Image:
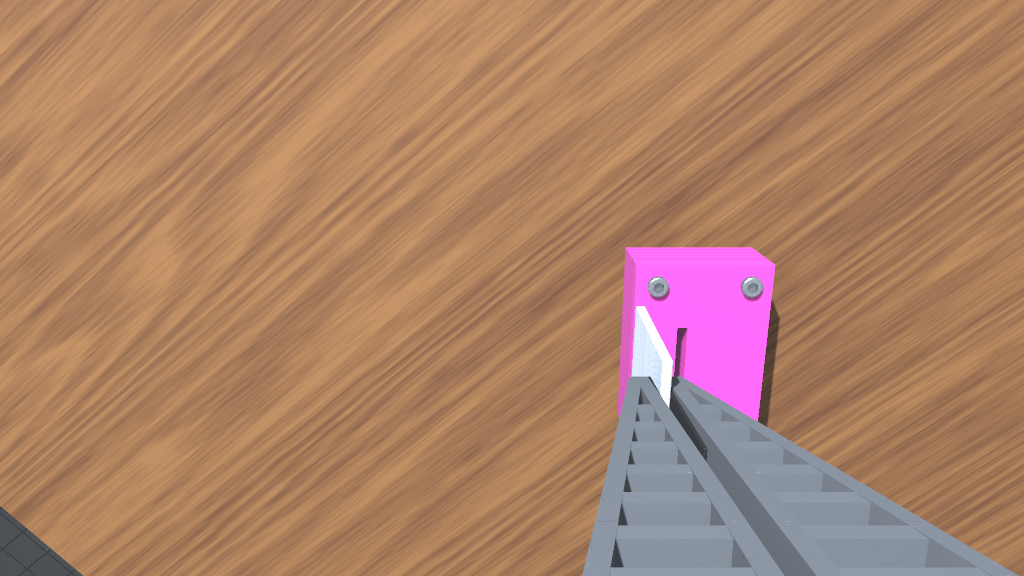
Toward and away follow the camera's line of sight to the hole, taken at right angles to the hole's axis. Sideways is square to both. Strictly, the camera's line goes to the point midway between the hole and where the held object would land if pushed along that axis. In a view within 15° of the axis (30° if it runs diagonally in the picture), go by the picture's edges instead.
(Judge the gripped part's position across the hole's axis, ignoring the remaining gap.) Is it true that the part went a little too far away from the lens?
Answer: No

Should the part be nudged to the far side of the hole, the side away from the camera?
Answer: Yes

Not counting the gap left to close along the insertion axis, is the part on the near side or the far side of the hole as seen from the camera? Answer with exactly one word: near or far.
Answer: near

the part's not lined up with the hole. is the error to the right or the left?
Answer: to the left

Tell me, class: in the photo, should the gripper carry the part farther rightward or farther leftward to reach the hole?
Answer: It should carry it farther rightward.

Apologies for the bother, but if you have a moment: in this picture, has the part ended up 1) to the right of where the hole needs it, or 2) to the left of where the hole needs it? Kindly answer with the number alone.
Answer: 2

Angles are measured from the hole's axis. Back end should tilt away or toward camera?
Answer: toward

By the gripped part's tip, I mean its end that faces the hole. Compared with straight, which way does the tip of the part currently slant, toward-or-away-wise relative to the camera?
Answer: Toward the camera

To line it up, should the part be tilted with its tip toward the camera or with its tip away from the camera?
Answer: Tilt it 1.8° with its tip away from the camera.
